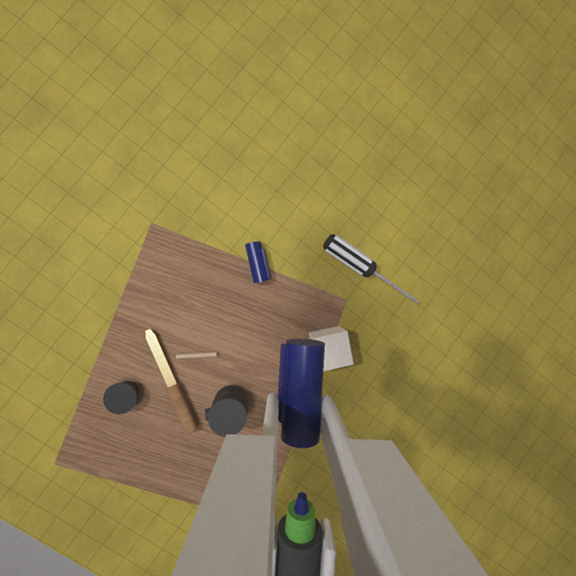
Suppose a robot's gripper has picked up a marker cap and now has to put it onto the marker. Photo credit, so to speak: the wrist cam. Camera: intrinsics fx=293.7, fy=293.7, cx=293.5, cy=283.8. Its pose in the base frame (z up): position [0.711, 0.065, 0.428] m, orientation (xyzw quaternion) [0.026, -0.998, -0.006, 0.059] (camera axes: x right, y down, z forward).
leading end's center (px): [300, 438]
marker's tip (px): [302, 495]
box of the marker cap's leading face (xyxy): [280, 428, 319, 448]
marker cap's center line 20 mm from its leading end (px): [302, 397]
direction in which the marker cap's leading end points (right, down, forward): [-0.06, 1.00, -0.01]
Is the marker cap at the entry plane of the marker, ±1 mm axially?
no
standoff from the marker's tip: 25.7 mm
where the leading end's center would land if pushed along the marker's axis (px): [296, 487]
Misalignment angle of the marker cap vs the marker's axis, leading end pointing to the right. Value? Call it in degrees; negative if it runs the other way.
1
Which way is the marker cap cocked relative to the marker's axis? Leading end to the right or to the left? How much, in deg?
1° right
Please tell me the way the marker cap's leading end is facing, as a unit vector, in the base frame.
[0.01, 1.00, 0.02]
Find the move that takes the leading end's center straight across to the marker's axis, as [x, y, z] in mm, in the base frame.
[-1.9, 0.4, 5.3]
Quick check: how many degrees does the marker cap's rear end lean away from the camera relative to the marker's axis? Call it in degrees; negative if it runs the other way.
5
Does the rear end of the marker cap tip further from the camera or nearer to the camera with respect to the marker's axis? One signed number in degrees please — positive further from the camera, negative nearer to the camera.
5
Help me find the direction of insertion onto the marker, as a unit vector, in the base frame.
[0.00, 1.00, -0.07]
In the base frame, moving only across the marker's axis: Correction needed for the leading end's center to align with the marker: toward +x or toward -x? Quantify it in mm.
1.9 mm -x
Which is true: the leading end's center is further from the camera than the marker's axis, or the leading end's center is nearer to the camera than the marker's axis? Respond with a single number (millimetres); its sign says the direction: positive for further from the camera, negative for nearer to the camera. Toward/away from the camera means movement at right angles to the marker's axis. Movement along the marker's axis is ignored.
4.9
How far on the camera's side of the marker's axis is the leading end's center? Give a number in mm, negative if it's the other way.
-4.9
